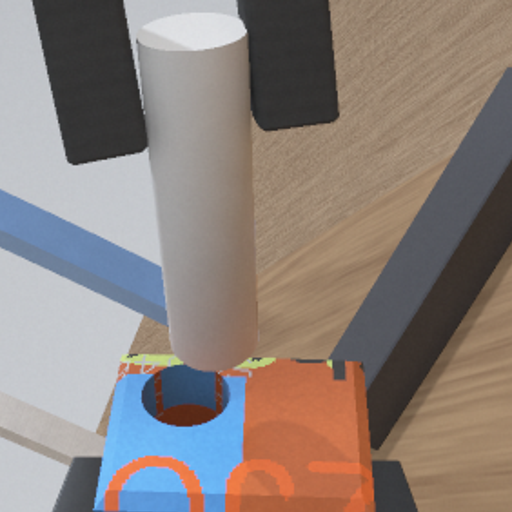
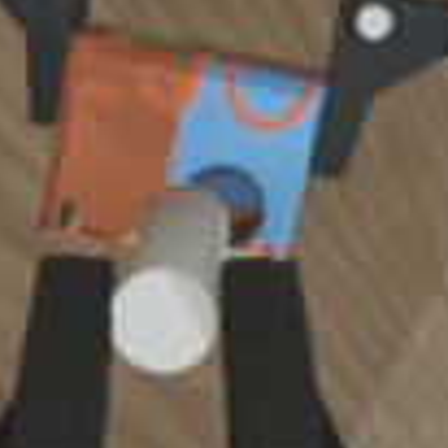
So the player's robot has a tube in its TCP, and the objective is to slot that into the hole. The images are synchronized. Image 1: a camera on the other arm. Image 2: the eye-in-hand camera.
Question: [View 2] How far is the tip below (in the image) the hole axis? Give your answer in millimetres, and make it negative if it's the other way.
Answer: 0.6

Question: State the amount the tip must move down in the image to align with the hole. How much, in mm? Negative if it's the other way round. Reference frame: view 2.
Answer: -0.6

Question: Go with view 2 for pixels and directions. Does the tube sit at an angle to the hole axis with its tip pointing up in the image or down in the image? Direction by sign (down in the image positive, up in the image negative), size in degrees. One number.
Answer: -1
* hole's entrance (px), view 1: (185, 394)
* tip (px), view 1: (214, 345)
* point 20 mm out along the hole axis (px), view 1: (180, 280)
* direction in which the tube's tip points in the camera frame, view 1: [0.03, 0.64, 0.76]
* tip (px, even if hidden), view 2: (186, 223)
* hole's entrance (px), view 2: (222, 207)
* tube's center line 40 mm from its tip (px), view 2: (165, 309)
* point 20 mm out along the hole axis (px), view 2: (209, 239)
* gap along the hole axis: 8.0 mm
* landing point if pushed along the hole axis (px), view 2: (191, 210)
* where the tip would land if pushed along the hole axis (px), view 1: (215, 387)

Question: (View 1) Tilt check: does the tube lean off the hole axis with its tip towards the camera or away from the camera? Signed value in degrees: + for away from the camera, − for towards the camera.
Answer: -1

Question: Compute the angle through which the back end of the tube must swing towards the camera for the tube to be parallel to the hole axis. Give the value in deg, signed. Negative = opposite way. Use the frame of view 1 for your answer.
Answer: 1
